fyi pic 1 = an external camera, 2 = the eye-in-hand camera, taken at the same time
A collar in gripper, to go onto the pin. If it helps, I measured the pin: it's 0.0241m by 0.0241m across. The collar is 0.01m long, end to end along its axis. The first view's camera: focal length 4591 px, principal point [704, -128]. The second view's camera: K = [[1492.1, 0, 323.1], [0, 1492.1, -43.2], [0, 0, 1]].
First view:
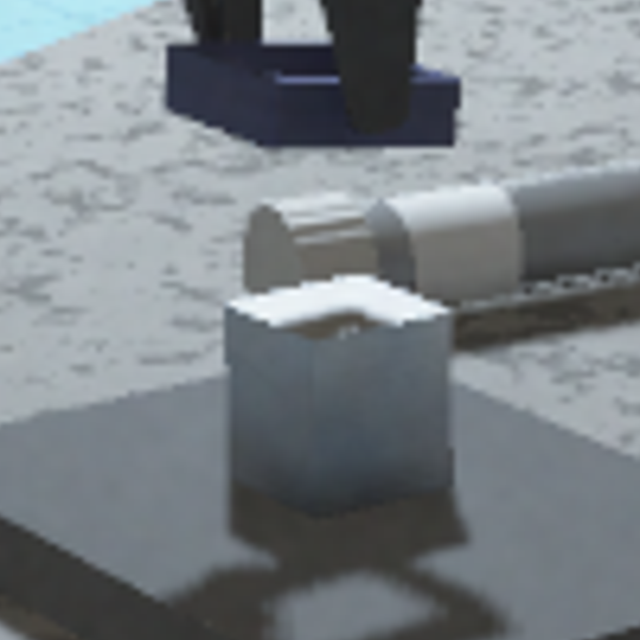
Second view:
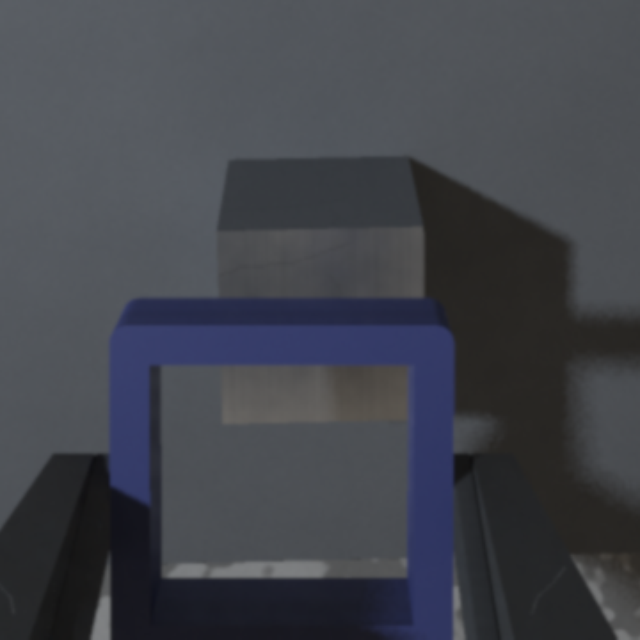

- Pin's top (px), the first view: [337, 306]
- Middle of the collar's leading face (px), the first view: [308, 128]
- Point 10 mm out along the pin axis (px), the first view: [336, 241]
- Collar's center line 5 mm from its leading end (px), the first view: [311, 94]
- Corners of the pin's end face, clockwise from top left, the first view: [224, 302], [359, 273], [451, 310], [313, 341]
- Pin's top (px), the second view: [321, 326]
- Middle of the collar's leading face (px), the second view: [284, 456]
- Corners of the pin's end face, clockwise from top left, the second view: [216, 231], [423, 226], [424, 419], [222, 424]
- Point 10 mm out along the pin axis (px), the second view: [322, 364]
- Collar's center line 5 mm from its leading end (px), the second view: [283, 475]
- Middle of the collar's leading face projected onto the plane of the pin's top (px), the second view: [288, 342]
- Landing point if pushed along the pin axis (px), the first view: [311, 302]
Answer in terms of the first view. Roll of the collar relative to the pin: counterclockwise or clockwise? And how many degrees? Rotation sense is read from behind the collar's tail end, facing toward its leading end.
1° clockwise
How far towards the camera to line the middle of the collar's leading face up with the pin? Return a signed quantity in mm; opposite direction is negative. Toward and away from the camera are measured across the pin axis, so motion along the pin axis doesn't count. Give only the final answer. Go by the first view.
2.4
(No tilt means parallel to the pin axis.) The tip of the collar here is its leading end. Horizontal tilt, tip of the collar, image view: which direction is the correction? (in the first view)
Right
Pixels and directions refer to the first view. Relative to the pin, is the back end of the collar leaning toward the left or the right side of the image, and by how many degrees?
Toward the right side, 6 degrees
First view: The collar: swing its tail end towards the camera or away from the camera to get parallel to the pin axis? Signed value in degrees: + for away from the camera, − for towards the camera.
-5
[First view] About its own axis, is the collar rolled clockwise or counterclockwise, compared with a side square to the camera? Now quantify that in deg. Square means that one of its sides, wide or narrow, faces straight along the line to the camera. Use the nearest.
33° counterclockwise
